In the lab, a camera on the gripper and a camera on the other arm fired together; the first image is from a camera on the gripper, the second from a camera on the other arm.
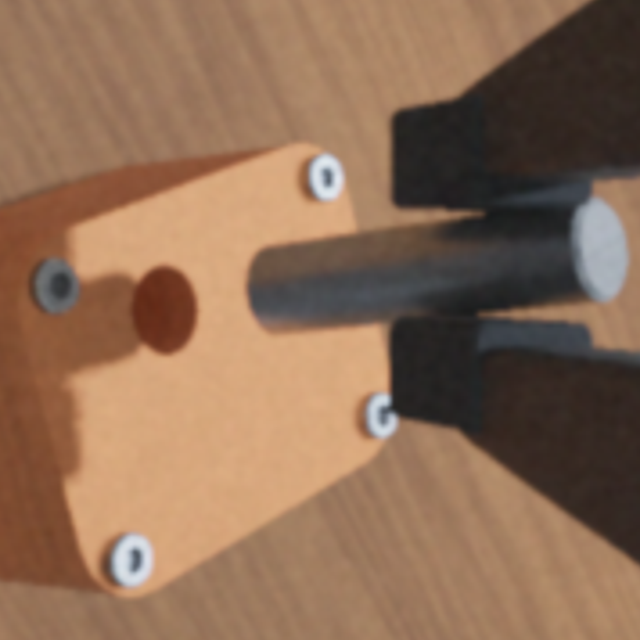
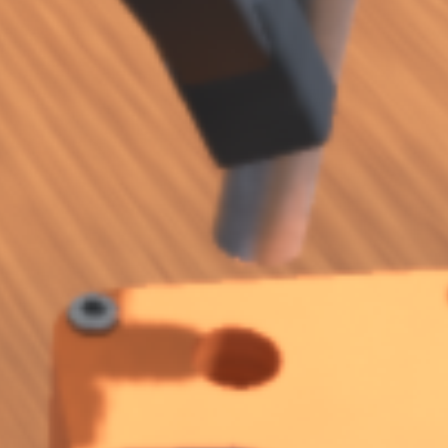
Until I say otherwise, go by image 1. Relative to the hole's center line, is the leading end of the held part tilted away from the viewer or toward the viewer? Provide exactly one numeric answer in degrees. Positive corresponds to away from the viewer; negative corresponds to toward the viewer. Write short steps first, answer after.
Leading end at [270, 290]
30 mm back along its center line: [489, 263]
If it were straight, that would be at [477, 280]
The difference has a component of 13.5 px away from the viewer
At about 5.68 px/mm, that's 13.5 / 5.68 = 2.4 mm
Its rear end leans asin(2.4 / 30) = 5° that way, so its leading end points toward the viewer
Answer: -5
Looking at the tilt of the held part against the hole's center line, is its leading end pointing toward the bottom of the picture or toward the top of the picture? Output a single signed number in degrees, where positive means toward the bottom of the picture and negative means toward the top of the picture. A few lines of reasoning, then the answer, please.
Leading end at [270, 290]
30 mm back along its center line: [489, 263]
If it were straight, that would be at [477, 280]
The difference has a component of 16.7 px toward the top of the picture
At about 9.47 px/mm, that's 16.7 / 9.47 = 1.8 mm
Its rear end leans asin(1.8 / 30) = 3° that way, so its leading end points toward the bottom of the picture
Answer: +3
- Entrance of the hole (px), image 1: [165, 310]
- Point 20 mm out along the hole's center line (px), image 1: [284, 305]
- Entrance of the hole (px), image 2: [236, 357]
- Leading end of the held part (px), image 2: [255, 241]
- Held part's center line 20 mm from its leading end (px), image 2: [285, 102]
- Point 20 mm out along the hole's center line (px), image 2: [249, 231]
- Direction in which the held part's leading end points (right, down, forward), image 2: [-0.10, 0.80, 0.59]
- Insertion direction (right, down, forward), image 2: [-0.01, 0.78, 0.63]
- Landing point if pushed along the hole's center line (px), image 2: [244, 348]
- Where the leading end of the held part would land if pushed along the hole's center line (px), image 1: [169, 295]
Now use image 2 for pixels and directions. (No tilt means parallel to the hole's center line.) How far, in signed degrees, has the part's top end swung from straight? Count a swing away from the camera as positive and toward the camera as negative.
+3°
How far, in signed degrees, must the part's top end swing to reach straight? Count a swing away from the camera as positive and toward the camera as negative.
-3°
